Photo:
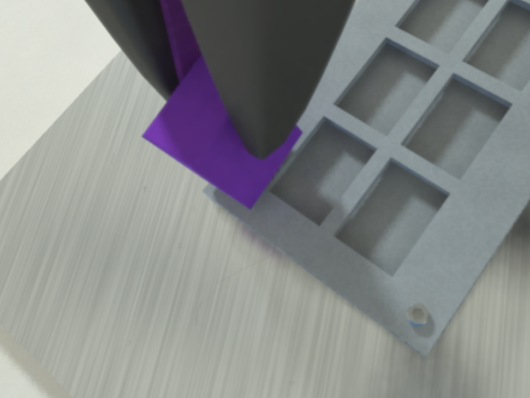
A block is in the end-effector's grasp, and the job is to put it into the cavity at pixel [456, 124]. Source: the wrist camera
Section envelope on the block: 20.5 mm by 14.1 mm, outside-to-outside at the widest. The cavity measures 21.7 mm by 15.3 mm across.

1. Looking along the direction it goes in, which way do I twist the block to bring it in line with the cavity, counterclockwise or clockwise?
Twist it 2° clockwise.
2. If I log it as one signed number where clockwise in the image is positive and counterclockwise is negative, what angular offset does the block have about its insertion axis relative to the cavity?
-2°
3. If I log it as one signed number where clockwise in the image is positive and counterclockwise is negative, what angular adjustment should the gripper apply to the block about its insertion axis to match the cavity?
2°
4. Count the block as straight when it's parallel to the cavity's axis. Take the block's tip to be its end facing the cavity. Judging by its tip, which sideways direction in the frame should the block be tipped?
Left
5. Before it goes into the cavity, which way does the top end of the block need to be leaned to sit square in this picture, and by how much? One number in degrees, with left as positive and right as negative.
-8°
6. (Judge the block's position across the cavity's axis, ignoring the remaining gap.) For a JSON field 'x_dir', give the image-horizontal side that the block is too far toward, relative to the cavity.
left
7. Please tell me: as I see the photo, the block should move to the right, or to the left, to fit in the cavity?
To the right
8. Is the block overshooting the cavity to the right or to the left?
left
